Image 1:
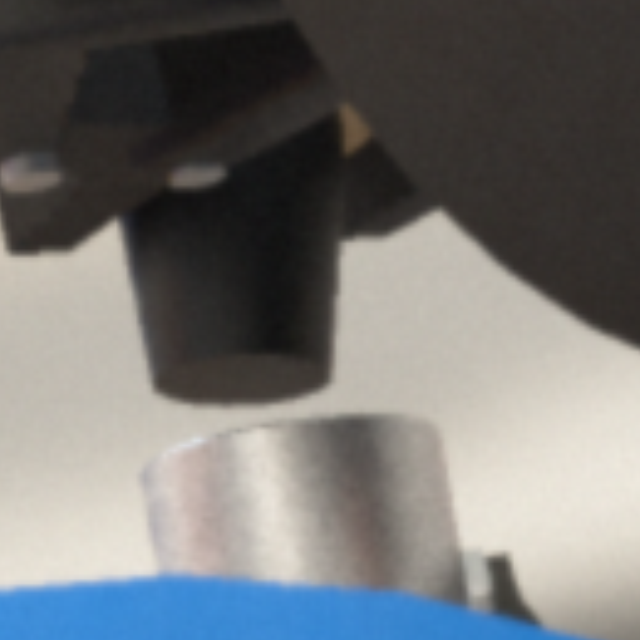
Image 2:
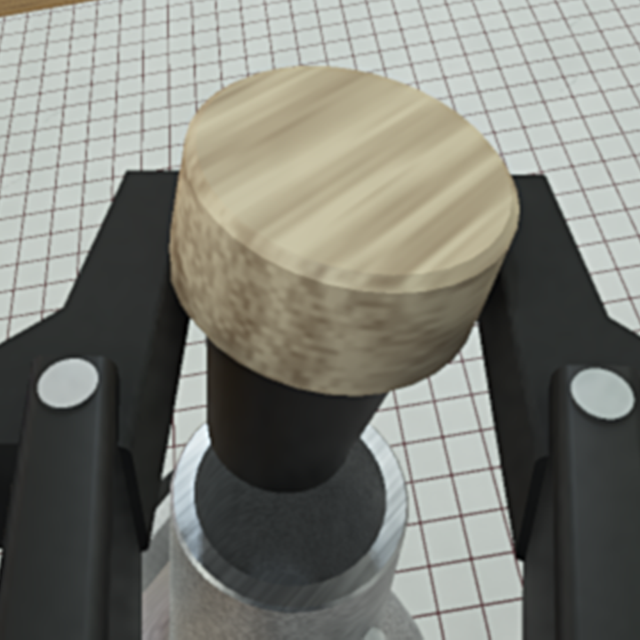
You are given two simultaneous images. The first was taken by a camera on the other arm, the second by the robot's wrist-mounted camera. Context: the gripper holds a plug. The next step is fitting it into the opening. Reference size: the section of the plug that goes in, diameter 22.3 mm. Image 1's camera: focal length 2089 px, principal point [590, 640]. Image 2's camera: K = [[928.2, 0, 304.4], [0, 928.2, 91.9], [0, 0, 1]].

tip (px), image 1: [243, 382]
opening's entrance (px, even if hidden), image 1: [291, 451]
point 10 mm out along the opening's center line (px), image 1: [274, 347]
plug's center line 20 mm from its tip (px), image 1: [229, 181]
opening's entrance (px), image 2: [290, 488]
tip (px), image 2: [279, 425]
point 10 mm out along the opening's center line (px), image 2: [297, 436]
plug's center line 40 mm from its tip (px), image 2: [354, 161]
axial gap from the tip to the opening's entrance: 7.5 mm
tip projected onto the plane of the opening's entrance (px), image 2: [275, 464]
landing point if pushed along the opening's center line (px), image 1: [256, 459]
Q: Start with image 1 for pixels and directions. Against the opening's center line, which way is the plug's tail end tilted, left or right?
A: right
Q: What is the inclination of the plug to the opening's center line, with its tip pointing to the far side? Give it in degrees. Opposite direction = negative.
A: -3
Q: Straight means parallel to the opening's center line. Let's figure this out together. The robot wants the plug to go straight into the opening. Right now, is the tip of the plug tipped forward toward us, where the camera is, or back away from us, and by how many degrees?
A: Forward toward us, 3 degrees.
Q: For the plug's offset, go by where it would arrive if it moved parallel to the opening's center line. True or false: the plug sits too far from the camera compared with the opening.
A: True
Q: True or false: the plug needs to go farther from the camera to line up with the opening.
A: False
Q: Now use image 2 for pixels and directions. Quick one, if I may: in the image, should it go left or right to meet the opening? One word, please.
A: right
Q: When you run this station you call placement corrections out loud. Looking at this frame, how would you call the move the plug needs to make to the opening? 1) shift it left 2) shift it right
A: 2
